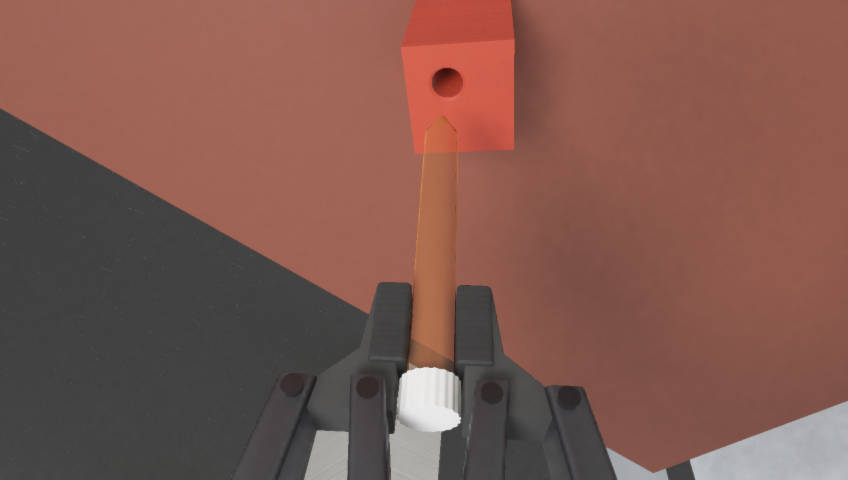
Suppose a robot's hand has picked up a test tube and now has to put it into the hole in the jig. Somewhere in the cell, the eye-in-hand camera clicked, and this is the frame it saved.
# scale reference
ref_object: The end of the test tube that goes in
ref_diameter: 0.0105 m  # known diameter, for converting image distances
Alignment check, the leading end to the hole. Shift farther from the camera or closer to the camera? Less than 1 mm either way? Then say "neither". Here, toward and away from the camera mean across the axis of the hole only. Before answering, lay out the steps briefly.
Leading end at x=442, y=118, hole at x=447, y=84
Gap along the axis ≈ 29.3 mm
Pushed straight in, it lands at x=447, y=80
Its miss has a component of 3.8 px closer to the camera
Scale that way ≈ 2.53 px/mm
Offset = 3.8 / 2.53 = 1.5 mm
=> Farther

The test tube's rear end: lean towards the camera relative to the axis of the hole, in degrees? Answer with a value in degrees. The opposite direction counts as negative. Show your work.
If it were straight, the test tube would be seen about 29° from end-on
It's seen about 35° from end-on
Its rear end leans 35 - 29 = 6° farther from the camera, so its leading end points closer to the camera
=> -6

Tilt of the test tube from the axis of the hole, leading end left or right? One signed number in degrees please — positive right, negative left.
-3
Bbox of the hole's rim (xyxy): [431, 68, 463, 98]
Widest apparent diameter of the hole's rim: 32 px
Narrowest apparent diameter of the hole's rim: 30 px
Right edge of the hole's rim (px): x=462, y=86
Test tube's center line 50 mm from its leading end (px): x=437, y=228
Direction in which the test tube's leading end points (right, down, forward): [0.05, -0.74, 0.67]
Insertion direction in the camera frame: [0.09, -0.65, 0.75]
